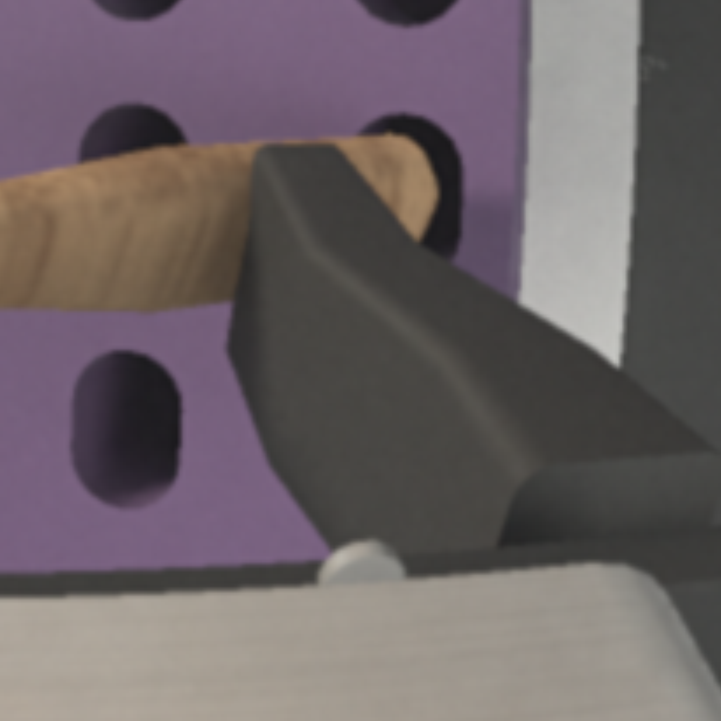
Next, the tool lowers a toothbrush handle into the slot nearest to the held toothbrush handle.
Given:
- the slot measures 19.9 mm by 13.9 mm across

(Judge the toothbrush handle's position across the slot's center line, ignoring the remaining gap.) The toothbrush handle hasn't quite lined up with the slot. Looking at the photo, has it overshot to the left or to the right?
It has overshot to the right.
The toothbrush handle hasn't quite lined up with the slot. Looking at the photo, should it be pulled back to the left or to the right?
It should be pulled back to the left.
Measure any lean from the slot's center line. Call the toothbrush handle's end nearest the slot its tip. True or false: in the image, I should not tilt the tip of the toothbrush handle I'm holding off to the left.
False
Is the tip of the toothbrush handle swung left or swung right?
It's swung right.
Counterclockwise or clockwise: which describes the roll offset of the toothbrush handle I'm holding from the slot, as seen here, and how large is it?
Clockwise, 27°.
